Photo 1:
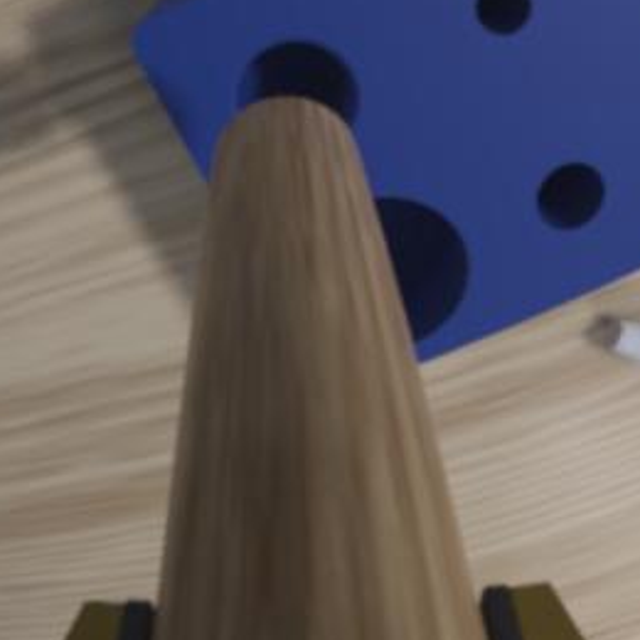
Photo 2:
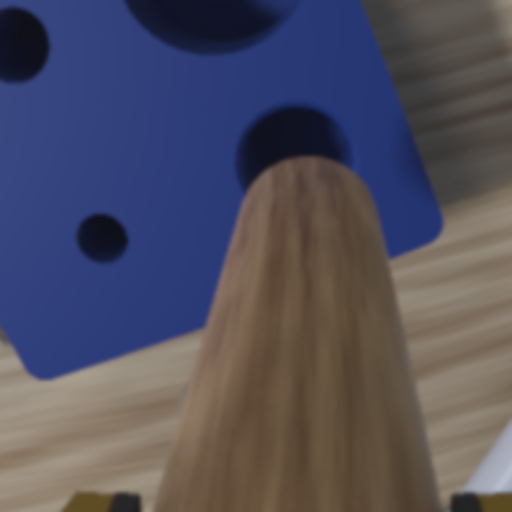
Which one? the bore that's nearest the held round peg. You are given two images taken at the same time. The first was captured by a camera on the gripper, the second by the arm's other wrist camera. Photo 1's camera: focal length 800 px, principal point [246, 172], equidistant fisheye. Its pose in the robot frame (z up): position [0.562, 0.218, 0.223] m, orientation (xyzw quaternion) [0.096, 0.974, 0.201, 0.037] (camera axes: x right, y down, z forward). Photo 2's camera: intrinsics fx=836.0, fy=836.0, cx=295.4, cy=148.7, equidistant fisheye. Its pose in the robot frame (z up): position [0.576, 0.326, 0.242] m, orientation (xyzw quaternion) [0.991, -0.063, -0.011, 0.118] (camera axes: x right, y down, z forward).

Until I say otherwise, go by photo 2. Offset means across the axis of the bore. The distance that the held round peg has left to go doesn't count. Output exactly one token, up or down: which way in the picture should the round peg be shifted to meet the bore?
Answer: up
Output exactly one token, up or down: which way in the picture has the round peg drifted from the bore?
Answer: down
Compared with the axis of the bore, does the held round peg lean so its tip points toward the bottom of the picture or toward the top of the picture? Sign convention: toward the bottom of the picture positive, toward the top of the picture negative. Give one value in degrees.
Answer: 1
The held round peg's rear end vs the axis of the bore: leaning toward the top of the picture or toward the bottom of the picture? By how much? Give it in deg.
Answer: 1° up
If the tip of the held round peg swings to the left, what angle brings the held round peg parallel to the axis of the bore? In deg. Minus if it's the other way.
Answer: 1
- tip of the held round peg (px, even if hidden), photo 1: [285, 162]
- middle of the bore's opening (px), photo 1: [294, 100]
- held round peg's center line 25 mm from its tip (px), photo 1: [290, 225]
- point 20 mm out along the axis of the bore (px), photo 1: [296, 130]
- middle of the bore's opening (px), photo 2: [297, 162]
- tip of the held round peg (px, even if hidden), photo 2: [309, 221]
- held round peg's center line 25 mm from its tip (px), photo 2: [307, 267]
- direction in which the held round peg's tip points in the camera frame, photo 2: [0.03, -0.22, 0.97]
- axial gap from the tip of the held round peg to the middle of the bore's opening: 40 mm
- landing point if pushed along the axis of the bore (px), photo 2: [307, 168]
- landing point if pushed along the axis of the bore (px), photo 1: [283, 95]
